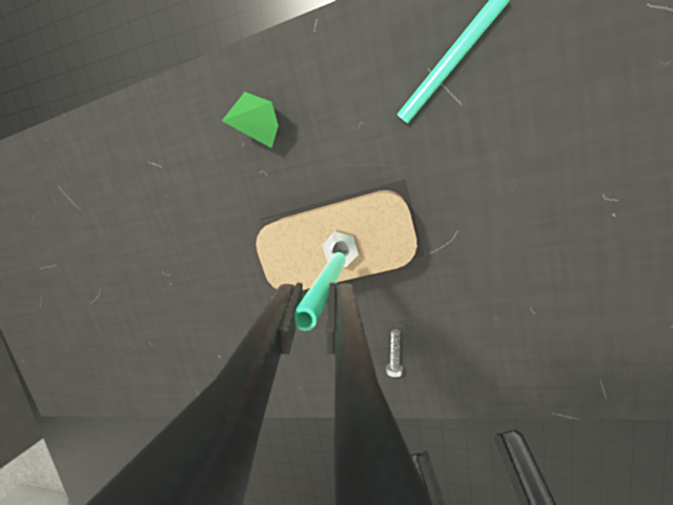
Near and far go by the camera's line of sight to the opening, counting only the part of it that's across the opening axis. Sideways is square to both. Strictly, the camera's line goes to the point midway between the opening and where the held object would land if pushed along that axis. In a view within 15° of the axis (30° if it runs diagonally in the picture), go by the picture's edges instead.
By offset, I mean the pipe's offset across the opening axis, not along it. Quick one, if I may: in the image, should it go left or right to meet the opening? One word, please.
left
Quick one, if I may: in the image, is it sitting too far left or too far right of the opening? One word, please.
right
